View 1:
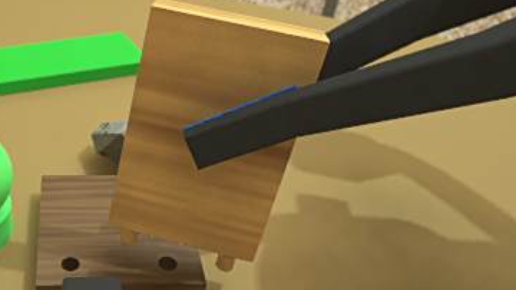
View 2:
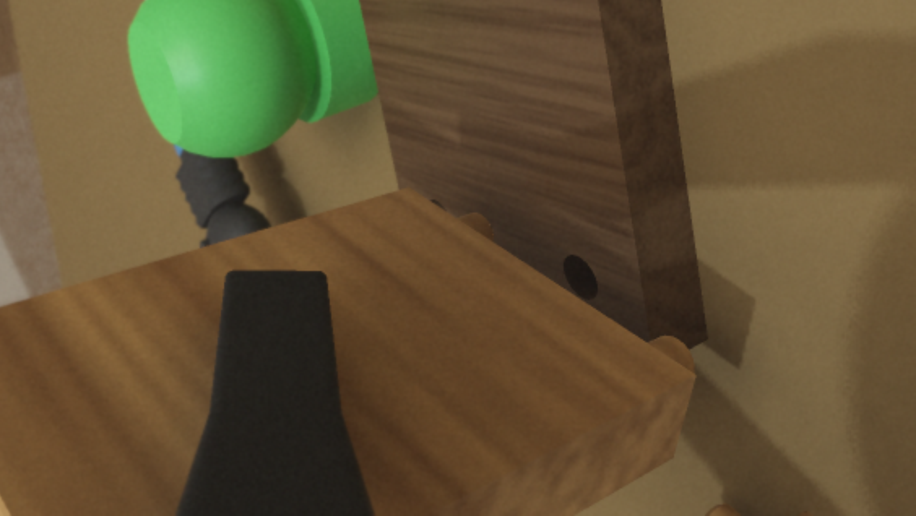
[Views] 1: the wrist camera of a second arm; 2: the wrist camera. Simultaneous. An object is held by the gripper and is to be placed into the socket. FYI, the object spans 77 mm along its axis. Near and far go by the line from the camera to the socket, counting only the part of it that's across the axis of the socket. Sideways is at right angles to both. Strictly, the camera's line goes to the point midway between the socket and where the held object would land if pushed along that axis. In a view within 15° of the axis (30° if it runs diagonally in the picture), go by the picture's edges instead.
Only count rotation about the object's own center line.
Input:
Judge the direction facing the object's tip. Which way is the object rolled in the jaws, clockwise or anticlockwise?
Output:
anticlockwise

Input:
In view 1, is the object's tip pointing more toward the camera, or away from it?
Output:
away
